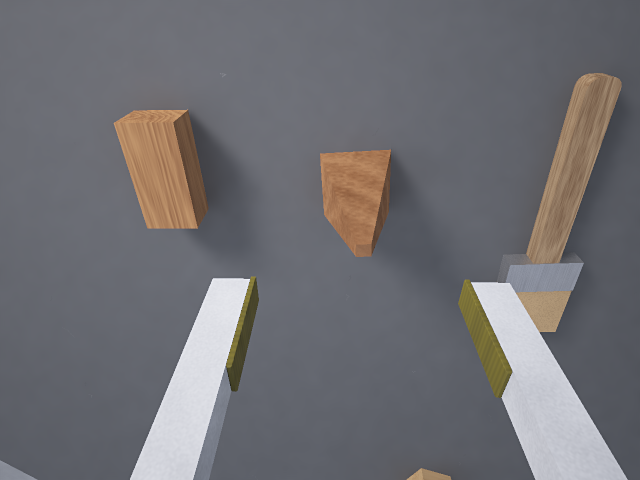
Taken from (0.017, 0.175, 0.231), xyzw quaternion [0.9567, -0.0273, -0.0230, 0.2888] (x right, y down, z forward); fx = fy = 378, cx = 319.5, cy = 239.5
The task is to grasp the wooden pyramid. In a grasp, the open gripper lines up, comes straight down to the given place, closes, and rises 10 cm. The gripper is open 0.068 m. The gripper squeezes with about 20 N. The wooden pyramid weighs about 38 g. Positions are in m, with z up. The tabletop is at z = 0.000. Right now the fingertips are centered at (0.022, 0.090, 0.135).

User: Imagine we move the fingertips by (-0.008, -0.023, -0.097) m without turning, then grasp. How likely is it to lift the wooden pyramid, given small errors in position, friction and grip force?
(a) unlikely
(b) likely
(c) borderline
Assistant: b
